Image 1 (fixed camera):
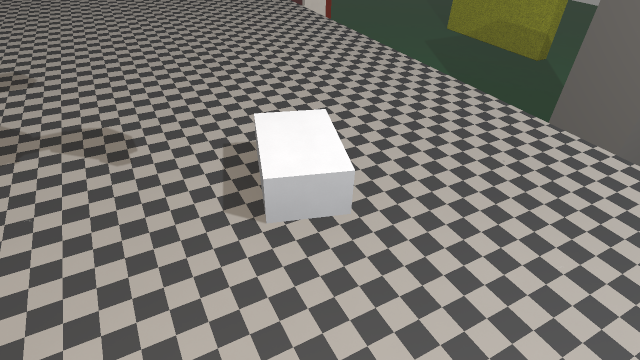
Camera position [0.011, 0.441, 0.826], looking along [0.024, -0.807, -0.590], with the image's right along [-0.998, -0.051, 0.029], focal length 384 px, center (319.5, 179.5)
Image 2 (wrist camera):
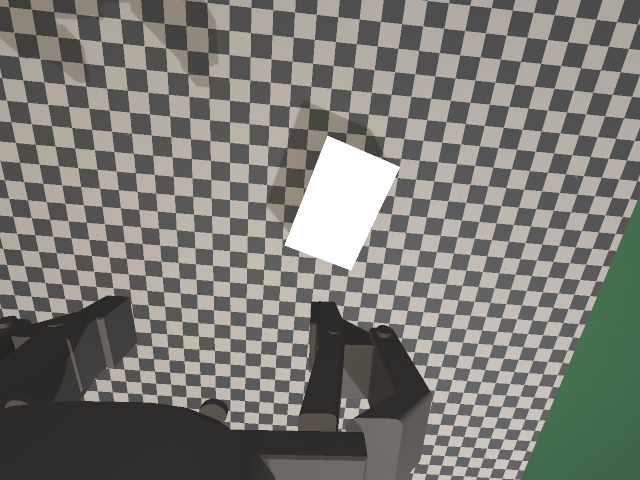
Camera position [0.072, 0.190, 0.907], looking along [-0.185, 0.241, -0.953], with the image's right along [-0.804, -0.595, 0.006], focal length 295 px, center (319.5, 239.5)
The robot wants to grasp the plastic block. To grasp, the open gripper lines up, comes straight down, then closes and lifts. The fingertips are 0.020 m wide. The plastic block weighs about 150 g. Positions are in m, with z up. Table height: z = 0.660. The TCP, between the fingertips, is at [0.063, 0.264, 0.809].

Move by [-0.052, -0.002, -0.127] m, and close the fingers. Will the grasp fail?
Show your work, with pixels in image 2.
Open fingertips: [285, 263] and [366, 265]
Their height above the table: 0.021 m
Way in: clear.
The fingers overlap it by 0.013 m from their tips.
They meet a corner or a slope.
That's too steep for friction to hold.
Answer: Yes.

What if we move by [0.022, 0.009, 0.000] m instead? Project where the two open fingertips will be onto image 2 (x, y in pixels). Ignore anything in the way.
[68, 306] and [248, 310]

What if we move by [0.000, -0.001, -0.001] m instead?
[137, 315] and [312, 320]

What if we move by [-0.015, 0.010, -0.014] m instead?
[173, 334] and [324, 338]

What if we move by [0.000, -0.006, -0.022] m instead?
[169, 282] and [319, 286]
